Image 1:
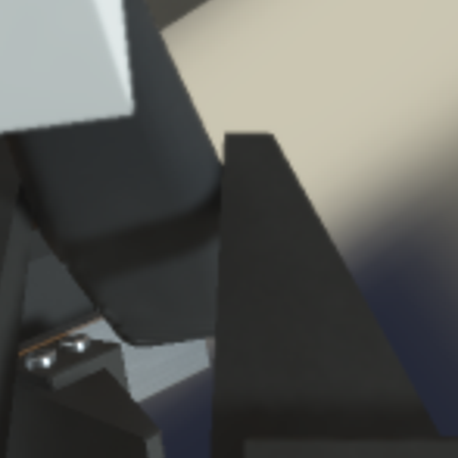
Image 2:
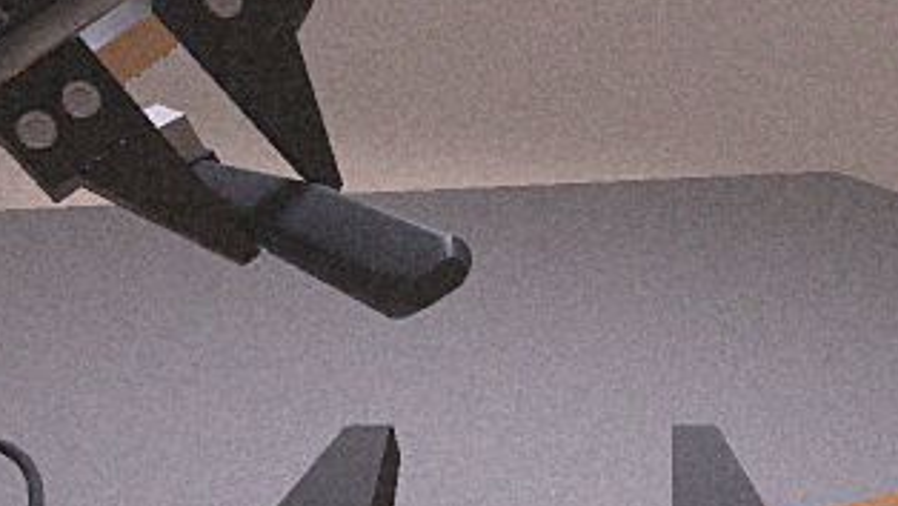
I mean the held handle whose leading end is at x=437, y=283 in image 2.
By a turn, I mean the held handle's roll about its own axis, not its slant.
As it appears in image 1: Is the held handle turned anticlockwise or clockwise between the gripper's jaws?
Anticlockwise

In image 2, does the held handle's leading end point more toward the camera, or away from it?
Toward
